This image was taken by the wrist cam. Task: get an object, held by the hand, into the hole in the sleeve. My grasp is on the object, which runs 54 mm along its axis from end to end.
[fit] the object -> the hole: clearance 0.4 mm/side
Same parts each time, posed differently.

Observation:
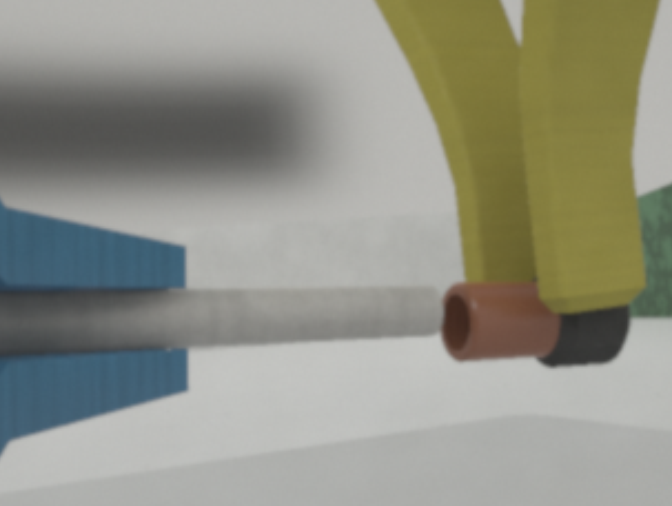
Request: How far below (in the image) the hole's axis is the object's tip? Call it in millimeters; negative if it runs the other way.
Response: -1.5
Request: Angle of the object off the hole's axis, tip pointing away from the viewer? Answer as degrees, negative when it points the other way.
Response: 0
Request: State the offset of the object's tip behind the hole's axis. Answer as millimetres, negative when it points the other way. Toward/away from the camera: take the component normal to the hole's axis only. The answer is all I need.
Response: 0.7
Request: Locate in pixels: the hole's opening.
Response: [455, 322]

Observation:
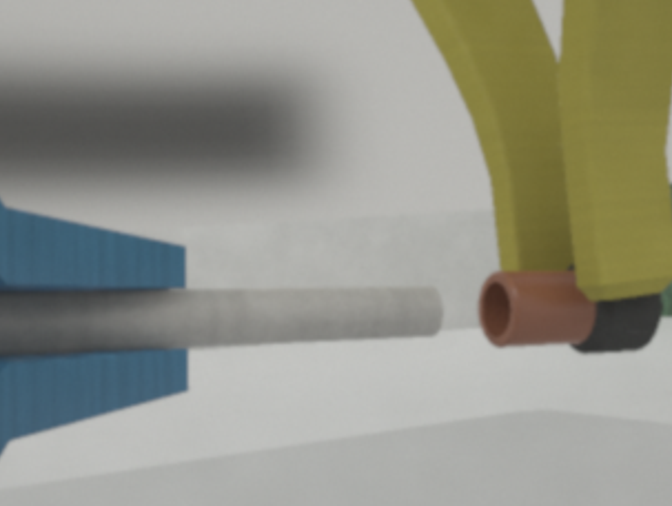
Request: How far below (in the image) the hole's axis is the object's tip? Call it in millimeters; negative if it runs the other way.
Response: 0.0
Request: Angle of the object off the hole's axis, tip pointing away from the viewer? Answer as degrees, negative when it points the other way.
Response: 0
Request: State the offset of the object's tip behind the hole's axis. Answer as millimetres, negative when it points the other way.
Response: 0.0
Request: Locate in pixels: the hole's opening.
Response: [495, 309]

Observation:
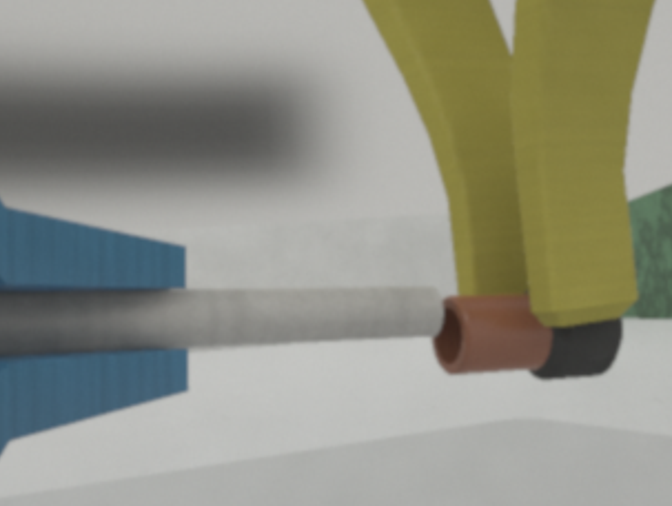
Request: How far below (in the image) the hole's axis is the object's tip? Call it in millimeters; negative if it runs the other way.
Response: -3.1
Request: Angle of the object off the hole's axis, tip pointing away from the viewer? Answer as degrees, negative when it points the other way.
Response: 0
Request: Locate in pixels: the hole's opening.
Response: [448, 335]

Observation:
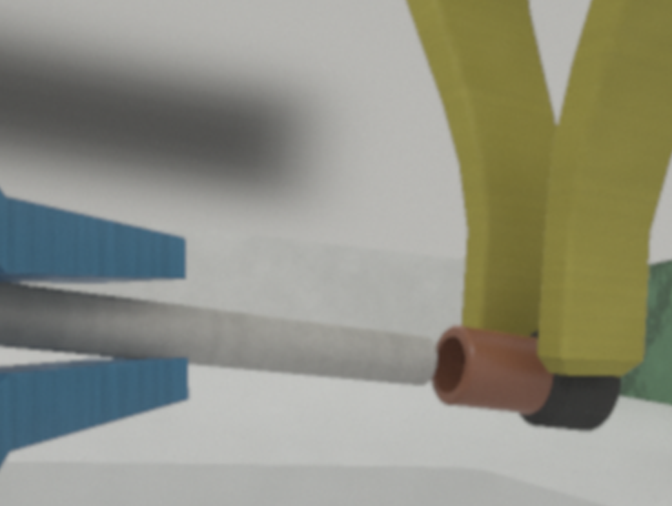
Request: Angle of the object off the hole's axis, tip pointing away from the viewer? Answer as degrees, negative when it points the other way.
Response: 1
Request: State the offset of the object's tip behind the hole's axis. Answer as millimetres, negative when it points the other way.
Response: 3.5
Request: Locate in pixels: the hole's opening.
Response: [449, 364]

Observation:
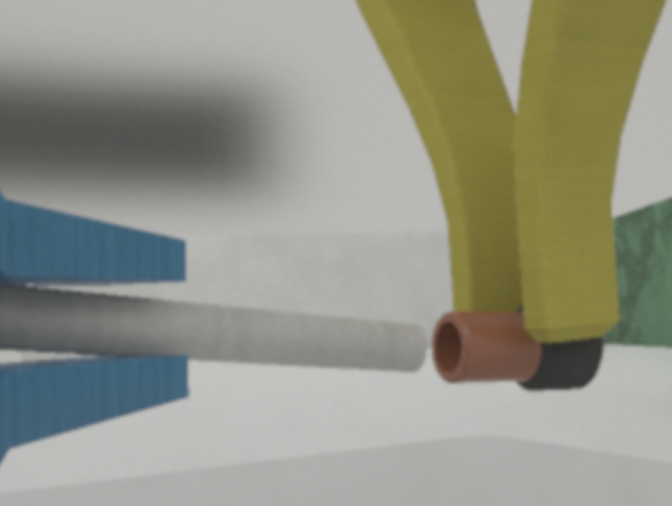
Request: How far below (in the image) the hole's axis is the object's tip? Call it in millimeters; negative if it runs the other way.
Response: 0.1
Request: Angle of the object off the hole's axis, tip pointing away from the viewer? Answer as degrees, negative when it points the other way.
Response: 5
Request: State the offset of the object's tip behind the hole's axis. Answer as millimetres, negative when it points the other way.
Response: -4.4
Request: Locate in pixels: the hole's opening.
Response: [447, 347]

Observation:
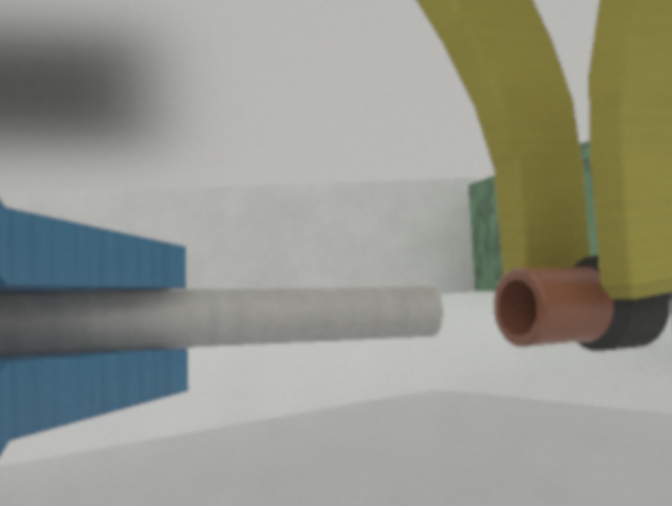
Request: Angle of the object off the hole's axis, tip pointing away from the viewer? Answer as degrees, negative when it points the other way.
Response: -10
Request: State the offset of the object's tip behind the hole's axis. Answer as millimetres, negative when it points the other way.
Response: 5.9
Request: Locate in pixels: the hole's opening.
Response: [517, 307]

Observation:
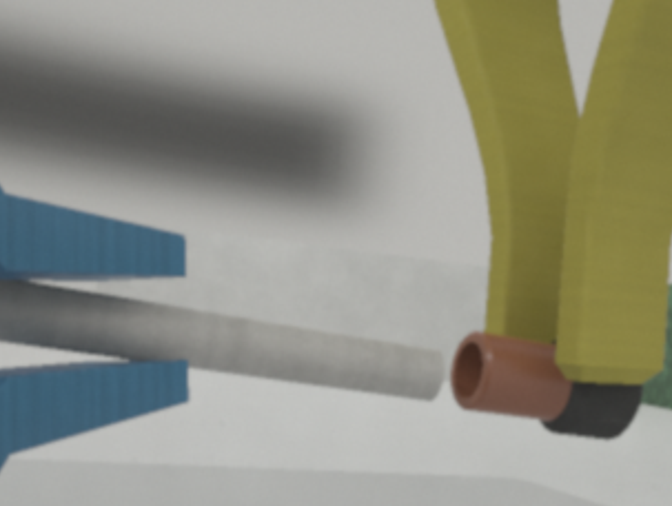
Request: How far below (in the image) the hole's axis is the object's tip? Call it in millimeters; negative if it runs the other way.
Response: 1.3
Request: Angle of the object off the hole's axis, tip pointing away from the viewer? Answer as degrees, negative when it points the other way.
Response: -2
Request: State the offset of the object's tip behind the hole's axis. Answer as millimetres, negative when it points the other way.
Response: 0.0
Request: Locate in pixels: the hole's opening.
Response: [468, 370]

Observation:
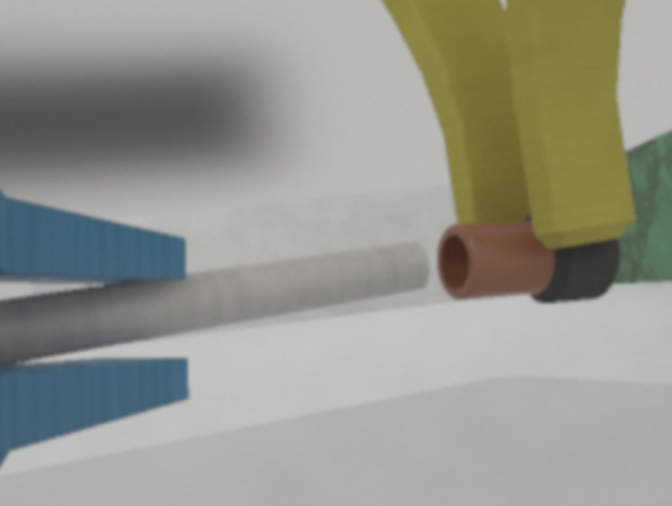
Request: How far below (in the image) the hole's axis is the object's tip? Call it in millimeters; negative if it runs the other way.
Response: 0.1
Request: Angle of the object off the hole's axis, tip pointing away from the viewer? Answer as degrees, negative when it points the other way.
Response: 4
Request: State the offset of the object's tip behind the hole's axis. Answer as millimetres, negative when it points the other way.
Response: 1.4
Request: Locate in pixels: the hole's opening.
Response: [454, 262]
